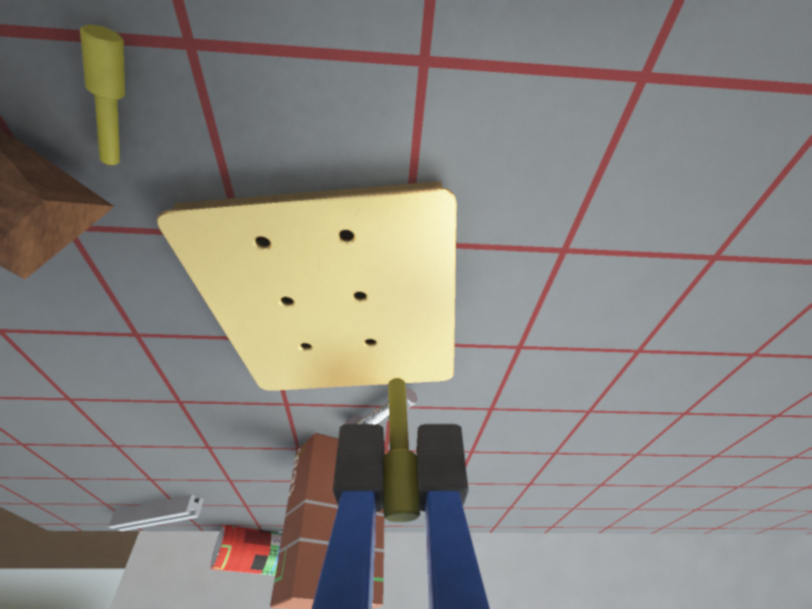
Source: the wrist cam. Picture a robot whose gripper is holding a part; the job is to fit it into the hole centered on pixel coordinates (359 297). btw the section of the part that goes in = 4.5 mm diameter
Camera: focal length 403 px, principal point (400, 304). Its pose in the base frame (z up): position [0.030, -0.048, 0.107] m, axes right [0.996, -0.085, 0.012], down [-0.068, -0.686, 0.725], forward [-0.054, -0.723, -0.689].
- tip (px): (396, 380)
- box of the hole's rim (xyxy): [353, 292, 366, 301]
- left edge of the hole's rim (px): (353, 296)
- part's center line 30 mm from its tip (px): (401, 506)
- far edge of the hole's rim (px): (360, 301)
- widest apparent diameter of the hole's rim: 14 px
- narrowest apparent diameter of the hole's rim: 9 px
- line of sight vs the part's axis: 59°
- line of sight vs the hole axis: 46°
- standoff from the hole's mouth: 41.0 mm
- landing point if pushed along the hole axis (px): (396, 273)
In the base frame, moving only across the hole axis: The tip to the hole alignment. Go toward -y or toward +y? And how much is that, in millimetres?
-y, 9.8 mm
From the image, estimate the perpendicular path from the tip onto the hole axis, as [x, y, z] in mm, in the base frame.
[-13.5, -9.8, 0.0]
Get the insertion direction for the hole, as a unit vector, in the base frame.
[0.00, 0.00, -1.00]
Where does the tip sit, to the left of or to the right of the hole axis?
right
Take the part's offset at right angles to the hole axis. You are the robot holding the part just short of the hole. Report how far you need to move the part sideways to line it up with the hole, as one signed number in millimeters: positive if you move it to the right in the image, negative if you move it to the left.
-11.8 mm
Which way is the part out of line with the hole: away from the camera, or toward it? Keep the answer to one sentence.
It is out of line toward the camera.
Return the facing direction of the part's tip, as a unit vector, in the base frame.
[-0.03, 0.03, -1.00]
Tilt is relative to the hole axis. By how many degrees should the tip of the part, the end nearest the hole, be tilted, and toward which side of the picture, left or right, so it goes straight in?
2° to the right
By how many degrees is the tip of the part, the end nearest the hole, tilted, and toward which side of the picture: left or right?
2° to the left
